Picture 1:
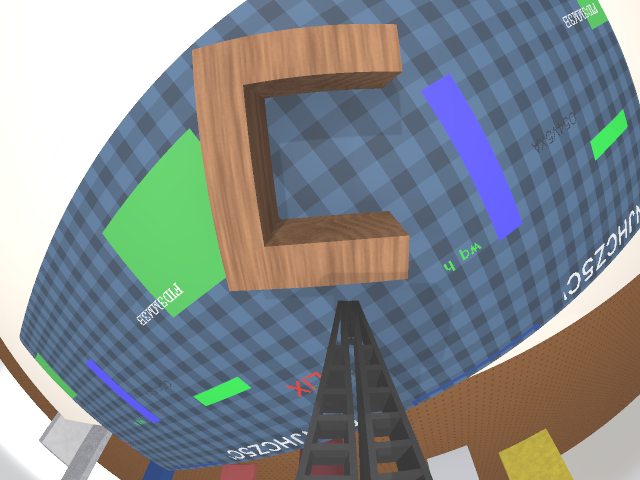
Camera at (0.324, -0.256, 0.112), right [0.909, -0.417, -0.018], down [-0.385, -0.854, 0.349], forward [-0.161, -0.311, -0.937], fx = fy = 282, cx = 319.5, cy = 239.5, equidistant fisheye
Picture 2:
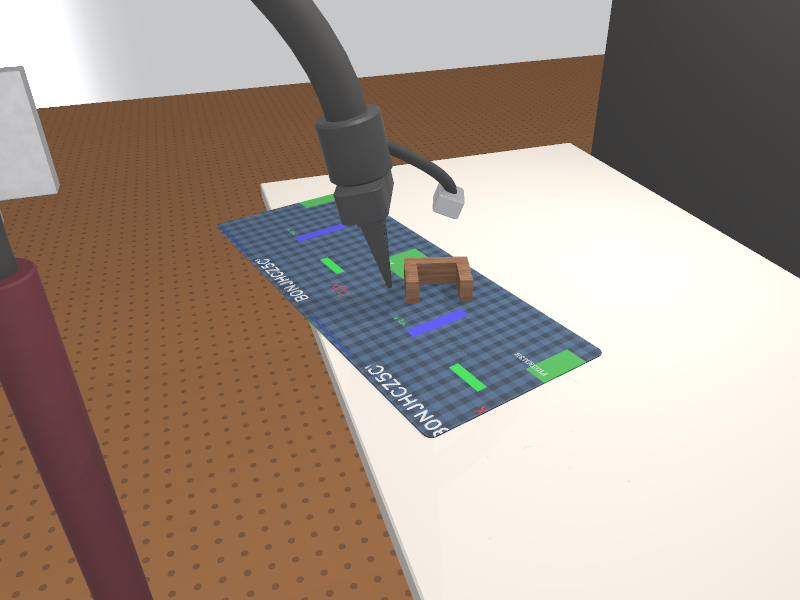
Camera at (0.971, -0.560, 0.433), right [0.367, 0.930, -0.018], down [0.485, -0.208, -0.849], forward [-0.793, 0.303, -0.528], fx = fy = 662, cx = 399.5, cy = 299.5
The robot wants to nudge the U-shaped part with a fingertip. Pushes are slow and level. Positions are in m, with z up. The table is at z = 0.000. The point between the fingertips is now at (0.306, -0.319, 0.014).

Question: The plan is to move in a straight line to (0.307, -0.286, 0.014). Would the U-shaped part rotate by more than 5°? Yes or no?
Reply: No
